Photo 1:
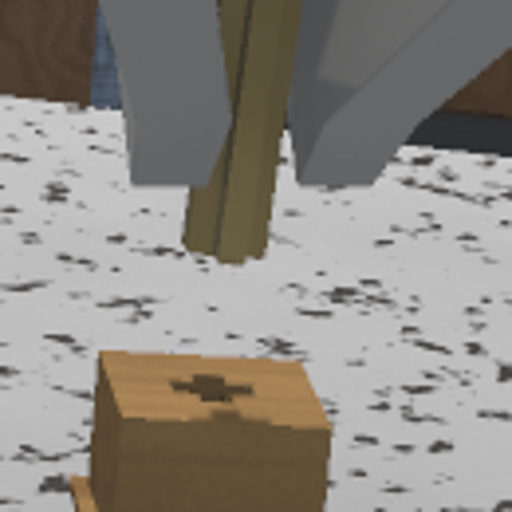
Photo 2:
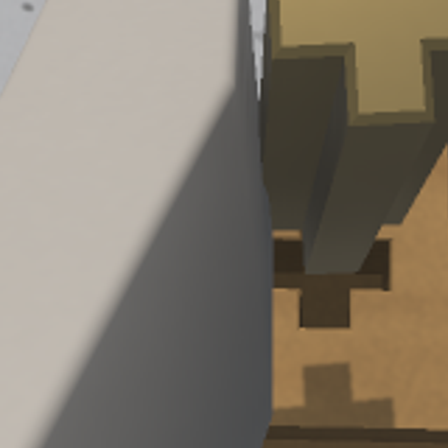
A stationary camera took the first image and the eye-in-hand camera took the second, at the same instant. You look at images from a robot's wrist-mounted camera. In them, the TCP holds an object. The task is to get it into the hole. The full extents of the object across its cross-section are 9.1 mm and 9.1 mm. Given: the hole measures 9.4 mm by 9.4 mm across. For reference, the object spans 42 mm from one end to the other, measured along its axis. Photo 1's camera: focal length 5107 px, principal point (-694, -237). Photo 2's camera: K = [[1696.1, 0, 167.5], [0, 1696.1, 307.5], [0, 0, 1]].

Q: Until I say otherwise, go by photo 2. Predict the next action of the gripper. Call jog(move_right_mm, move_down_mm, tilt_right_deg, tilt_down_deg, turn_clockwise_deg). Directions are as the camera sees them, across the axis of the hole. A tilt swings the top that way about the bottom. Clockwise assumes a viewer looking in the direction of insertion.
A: jog(0.0, 1.3, -3, -1, 4)
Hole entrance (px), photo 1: (213, 388)
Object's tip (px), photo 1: (222, 253)
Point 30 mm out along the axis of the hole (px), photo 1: (234, 139)
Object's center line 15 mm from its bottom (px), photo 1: (240, 128)
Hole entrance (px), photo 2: (325, 264)
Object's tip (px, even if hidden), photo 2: (327, 203)
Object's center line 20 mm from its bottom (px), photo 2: (348, 133)
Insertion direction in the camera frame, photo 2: [0.09, 0.14, 0.99]
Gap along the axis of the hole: 15.9 mm
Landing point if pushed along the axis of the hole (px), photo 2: (326, 246)
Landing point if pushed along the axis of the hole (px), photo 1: (211, 384)
